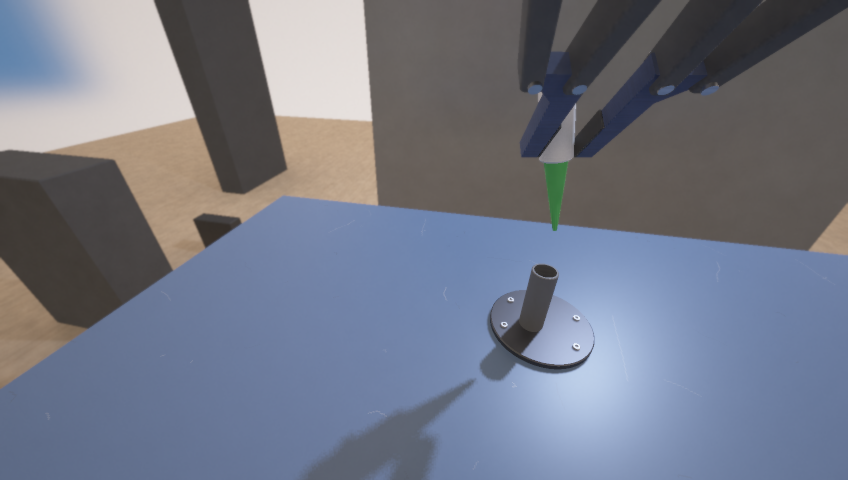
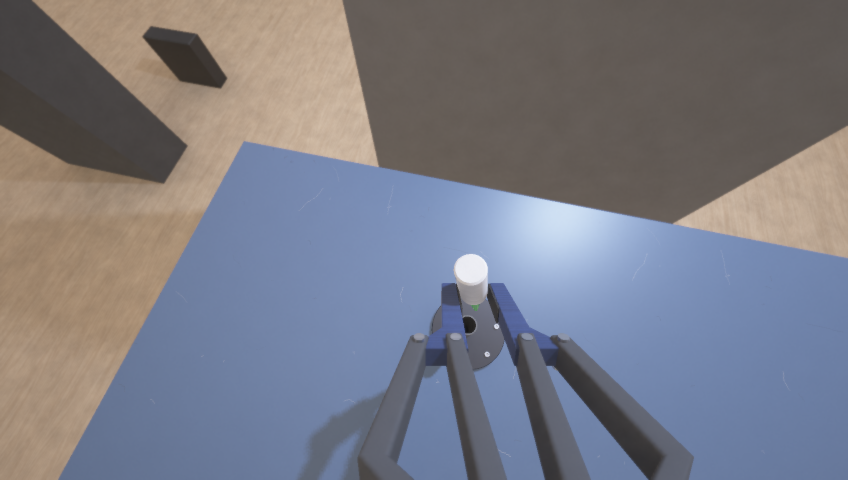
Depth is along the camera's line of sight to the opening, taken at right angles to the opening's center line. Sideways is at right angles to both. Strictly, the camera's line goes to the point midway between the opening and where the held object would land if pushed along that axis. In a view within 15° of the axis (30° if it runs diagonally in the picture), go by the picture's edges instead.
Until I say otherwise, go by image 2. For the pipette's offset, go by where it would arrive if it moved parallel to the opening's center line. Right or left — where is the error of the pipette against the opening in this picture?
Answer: Right
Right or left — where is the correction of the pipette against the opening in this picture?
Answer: Left
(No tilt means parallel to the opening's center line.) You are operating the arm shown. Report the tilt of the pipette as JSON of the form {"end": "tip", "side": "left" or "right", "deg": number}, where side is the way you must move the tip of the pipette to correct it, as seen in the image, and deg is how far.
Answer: {"end": "tip", "side": "left", "deg": 10.8}
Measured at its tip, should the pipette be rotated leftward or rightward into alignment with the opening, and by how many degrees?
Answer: Leftward, 10.8°
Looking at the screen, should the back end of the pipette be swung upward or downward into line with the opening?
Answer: downward
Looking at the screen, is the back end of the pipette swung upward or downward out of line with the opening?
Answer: upward
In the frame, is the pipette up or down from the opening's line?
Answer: It's up from the line in the frame.
